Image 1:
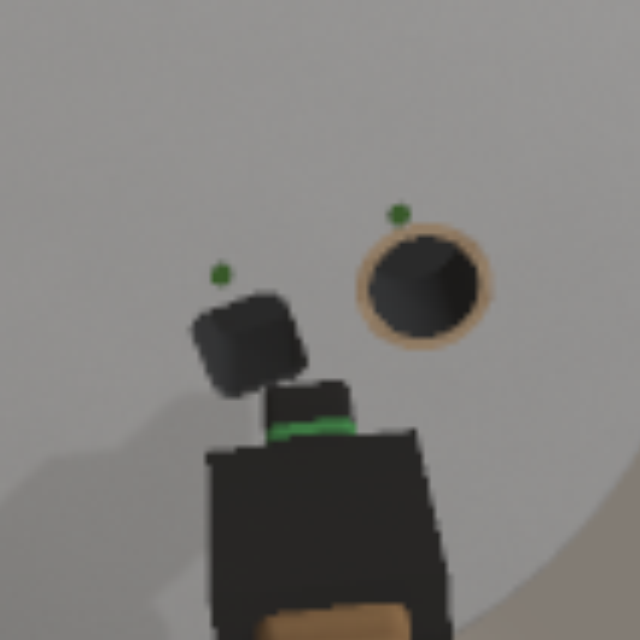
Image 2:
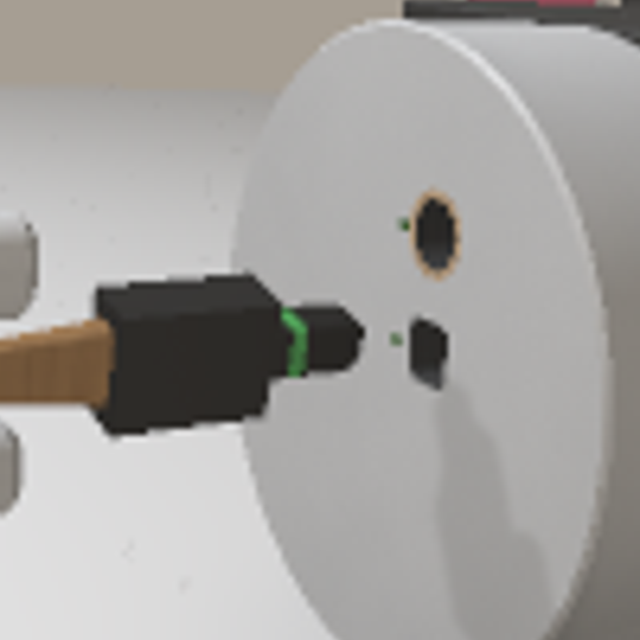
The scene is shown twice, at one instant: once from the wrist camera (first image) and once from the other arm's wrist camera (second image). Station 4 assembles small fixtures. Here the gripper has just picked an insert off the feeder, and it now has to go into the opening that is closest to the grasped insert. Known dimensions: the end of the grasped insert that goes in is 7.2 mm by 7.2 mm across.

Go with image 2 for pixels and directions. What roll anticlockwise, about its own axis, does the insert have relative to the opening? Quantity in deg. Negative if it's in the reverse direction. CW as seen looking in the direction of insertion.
-14
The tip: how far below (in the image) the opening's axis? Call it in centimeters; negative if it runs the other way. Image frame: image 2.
-0.3
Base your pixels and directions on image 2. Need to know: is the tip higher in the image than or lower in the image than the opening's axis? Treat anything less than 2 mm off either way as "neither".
higher
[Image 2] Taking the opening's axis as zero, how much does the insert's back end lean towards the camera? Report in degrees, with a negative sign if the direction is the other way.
0
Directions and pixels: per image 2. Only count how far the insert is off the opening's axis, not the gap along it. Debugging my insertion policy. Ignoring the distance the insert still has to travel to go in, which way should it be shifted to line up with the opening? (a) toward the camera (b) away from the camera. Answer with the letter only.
b
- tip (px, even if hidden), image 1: (307, 414)
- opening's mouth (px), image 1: (249, 345)
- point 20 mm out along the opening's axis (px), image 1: (255, 447)
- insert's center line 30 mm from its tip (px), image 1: (329, 602)
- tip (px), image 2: (350, 335)
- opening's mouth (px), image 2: (427, 353)
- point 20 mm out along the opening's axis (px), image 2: (299, 368)
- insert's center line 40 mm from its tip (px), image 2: (62, 366)
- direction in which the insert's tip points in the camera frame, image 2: [0.82, -0.09, 0.57]
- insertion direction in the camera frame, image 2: [0.82, -0.09, 0.57]
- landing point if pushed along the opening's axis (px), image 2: (436, 326)
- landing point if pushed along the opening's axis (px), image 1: (300, 347)
